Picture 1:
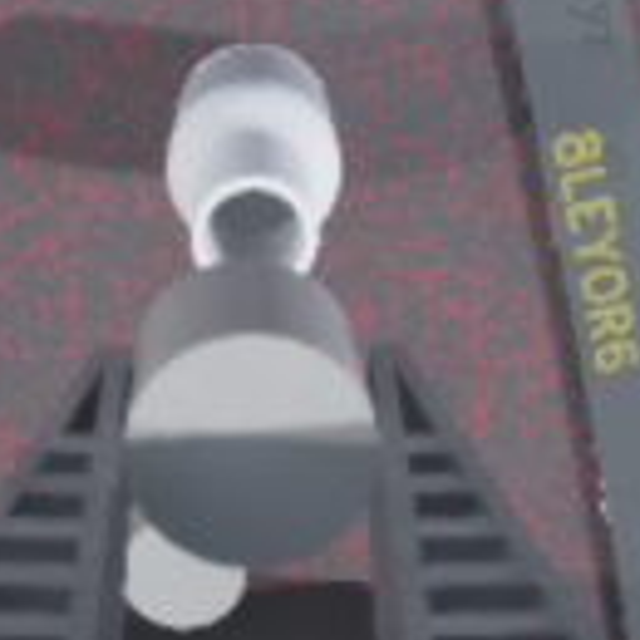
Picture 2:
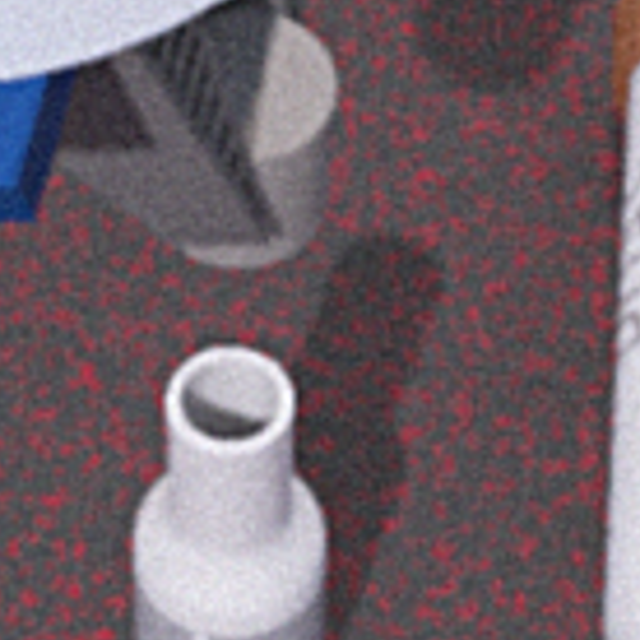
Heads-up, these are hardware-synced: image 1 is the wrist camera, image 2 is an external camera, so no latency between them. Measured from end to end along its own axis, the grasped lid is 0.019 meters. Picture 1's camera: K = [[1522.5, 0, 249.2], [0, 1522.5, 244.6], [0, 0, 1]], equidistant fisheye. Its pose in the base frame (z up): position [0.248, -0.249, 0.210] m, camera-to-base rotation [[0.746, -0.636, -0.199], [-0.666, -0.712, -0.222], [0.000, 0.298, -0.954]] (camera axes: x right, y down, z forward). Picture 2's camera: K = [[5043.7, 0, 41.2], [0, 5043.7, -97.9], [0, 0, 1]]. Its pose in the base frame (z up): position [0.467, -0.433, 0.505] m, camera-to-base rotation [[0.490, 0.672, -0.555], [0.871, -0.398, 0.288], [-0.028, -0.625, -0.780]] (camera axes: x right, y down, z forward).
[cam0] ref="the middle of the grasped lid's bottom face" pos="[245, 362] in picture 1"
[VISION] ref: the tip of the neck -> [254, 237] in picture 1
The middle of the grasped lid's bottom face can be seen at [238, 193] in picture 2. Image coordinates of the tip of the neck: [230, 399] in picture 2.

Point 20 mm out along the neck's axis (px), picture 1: [254, 301]

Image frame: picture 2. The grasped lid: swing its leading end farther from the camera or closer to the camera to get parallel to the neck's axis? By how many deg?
Closer, 2 degrees

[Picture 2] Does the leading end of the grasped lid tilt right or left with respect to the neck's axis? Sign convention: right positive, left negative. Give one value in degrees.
-1

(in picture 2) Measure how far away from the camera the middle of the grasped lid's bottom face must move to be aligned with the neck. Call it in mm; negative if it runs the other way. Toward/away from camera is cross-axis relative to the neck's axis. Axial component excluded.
-1

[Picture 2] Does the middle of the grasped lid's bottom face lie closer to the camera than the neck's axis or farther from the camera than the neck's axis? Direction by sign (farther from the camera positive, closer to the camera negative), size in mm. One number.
1
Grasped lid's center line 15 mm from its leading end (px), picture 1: [250, 434]
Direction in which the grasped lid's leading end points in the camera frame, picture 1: [-0.02, -0.27, 0.96]
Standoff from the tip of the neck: 36 mm
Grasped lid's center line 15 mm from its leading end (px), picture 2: [242, 107]
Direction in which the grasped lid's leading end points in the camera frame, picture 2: [0.00, 0.60, 0.80]
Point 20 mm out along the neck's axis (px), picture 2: [230, 292]
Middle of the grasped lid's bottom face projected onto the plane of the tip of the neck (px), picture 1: [246, 232]
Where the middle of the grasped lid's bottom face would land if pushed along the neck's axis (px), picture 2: [237, 394]
